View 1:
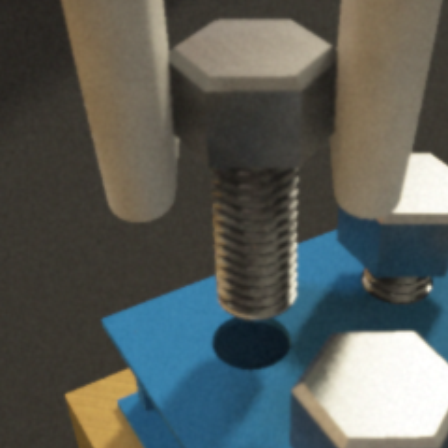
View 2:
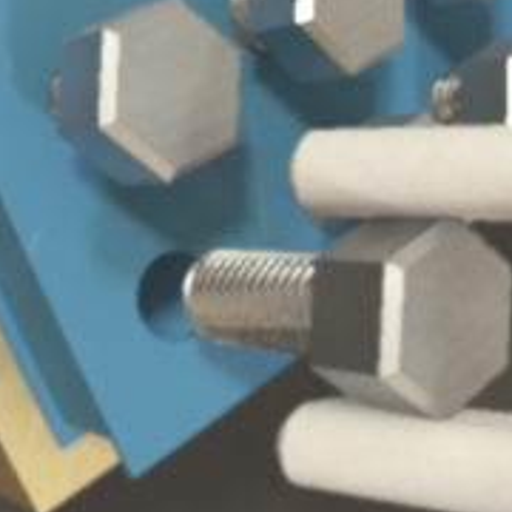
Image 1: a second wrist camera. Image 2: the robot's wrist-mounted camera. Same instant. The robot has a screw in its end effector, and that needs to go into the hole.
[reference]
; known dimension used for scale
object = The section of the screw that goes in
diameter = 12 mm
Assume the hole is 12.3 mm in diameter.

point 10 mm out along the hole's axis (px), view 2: [219, 301]
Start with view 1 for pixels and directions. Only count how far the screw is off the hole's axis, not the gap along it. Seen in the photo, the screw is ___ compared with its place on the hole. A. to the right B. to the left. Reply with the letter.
A
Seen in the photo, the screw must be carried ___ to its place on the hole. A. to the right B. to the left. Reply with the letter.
B
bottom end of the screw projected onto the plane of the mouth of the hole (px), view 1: [256, 342]
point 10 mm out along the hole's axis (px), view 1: [250, 293]
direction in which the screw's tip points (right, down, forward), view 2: [-0.56, -0.01, 0.83]
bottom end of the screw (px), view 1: [256, 295]
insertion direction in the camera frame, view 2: [-0.56, -0.01, 0.83]
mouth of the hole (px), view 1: [251, 341]
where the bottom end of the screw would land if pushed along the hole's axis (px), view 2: [177, 290]
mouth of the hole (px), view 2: [175, 296]
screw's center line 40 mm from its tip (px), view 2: [458, 319]
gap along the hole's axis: 10 mm
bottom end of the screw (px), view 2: [219, 294]
